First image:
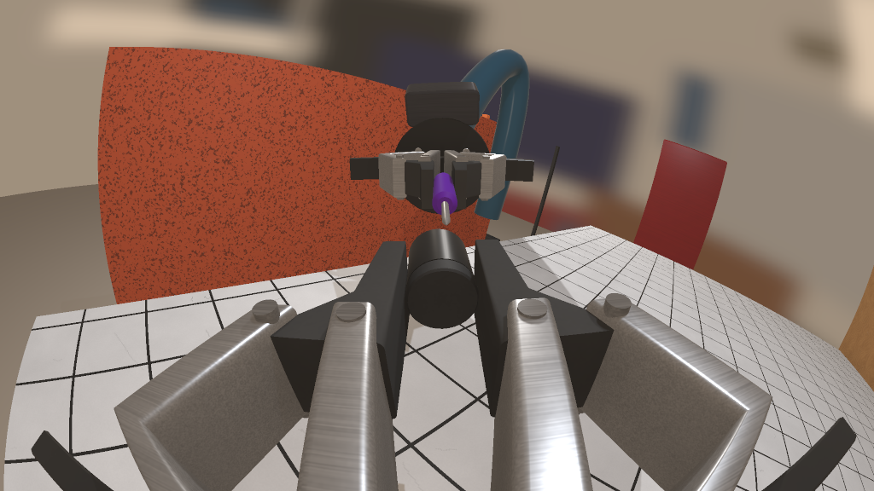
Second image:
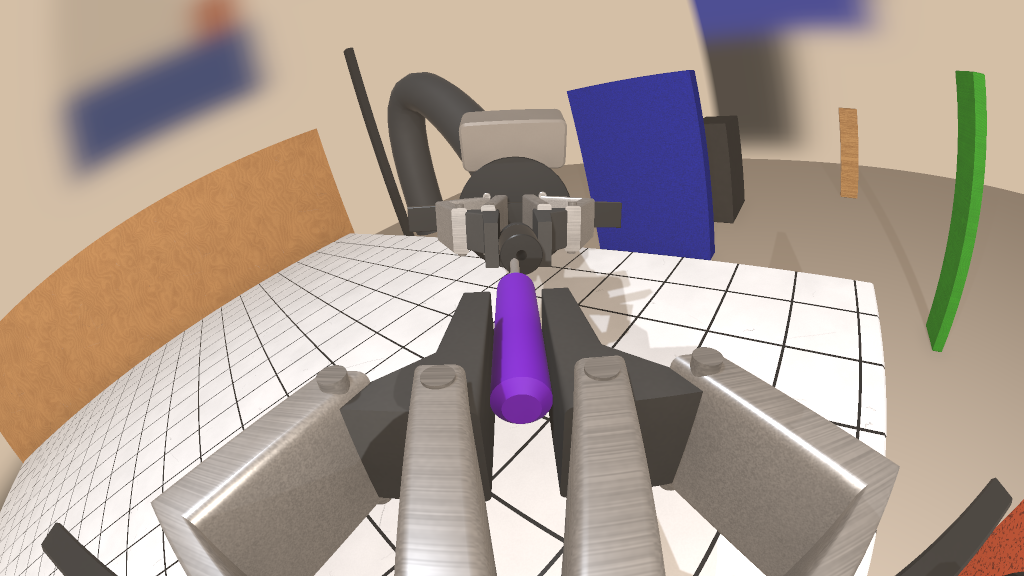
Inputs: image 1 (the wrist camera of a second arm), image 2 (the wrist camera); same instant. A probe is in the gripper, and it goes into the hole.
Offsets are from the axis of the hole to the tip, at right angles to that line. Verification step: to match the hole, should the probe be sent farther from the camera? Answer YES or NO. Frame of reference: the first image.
YES
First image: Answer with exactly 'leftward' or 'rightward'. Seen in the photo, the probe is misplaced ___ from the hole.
rightward
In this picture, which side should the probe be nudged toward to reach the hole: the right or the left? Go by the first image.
It should be nudged toward the left.
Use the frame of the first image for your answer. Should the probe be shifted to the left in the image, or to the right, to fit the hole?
It should be shifted to the left.
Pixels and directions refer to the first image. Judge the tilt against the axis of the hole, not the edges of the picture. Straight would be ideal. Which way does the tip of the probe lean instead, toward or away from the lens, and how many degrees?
Toward the lens, 2°
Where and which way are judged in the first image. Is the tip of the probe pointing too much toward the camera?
Yes
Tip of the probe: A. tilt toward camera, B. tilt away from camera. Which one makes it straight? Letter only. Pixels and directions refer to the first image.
B
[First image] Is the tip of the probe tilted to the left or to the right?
The tip is tilted to the left.
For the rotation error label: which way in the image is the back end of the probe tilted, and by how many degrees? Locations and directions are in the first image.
Right, 3°
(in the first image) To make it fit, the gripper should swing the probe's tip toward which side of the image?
Right
